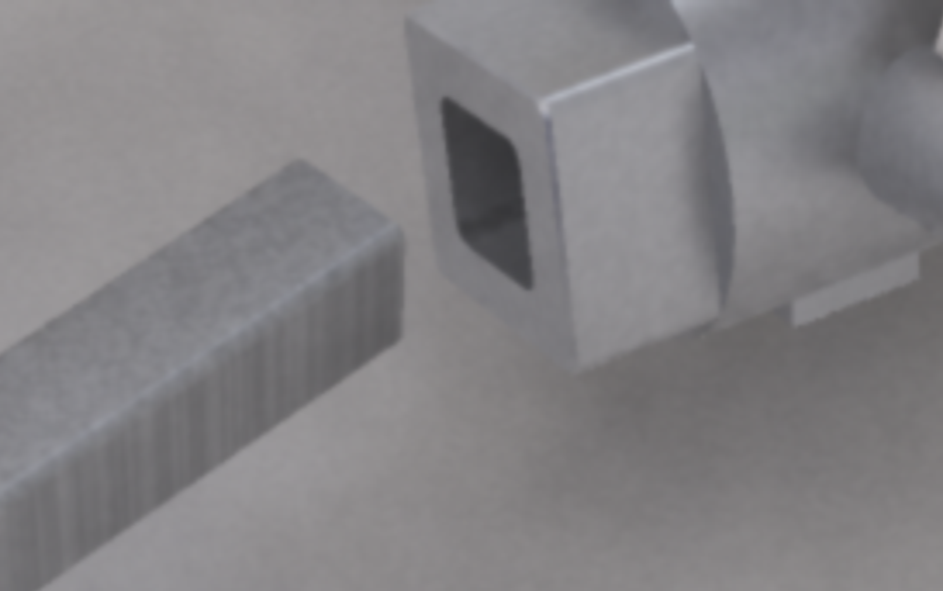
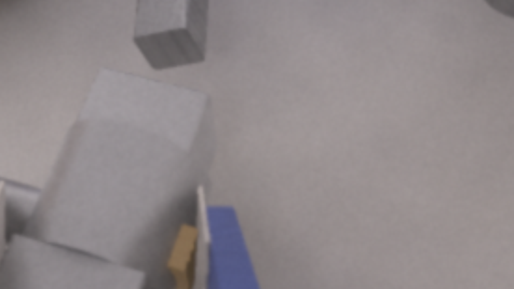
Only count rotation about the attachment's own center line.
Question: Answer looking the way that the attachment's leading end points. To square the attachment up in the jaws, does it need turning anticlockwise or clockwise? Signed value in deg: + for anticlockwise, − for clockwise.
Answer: -7
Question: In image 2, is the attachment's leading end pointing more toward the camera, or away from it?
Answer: Away
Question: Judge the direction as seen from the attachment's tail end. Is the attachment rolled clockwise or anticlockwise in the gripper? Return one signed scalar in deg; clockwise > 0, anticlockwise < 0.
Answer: -7
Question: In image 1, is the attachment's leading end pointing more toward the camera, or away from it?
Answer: Toward
